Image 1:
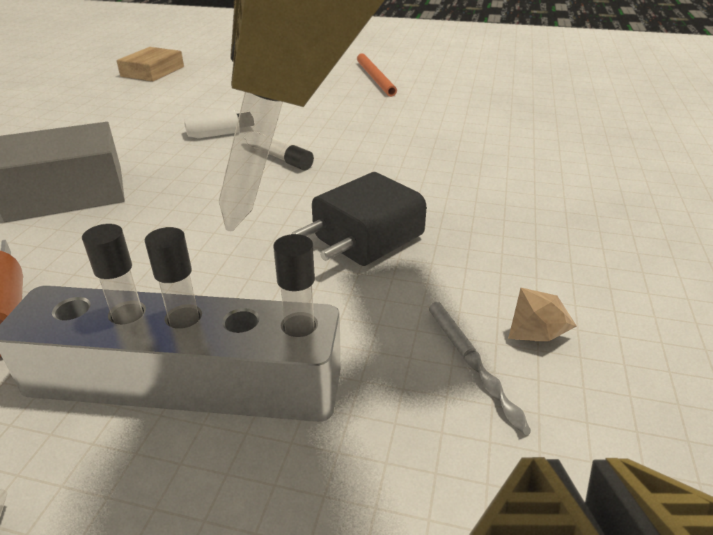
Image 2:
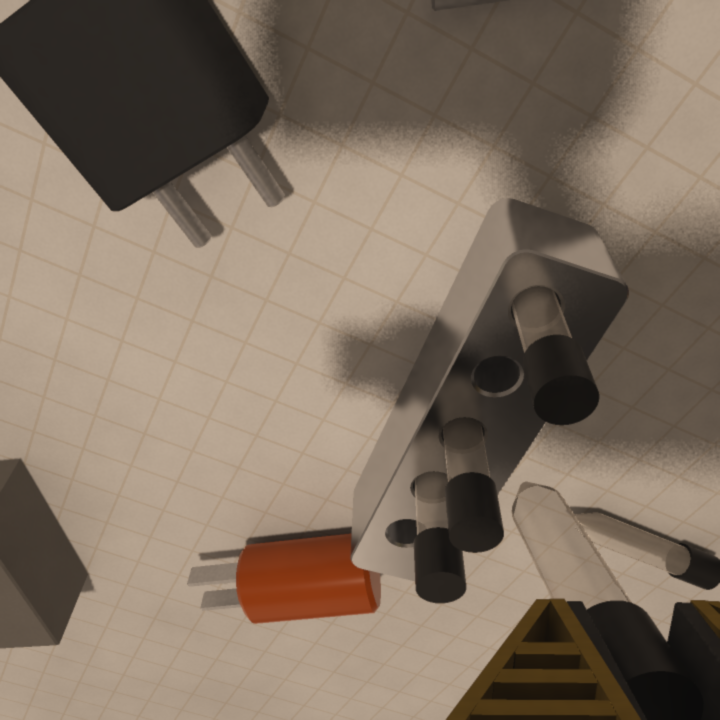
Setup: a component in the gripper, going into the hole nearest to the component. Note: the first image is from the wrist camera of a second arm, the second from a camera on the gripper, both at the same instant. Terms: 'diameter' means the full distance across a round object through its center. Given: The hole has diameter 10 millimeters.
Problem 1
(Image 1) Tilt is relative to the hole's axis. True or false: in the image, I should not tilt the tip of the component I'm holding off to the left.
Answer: True

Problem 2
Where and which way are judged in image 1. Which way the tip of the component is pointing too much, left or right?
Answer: It points too much to the left.

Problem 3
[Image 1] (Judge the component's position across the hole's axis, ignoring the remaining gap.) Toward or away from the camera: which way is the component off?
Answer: Toward the camera

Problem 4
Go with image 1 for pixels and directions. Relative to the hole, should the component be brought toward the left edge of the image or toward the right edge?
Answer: It should be brought toward the left edge.
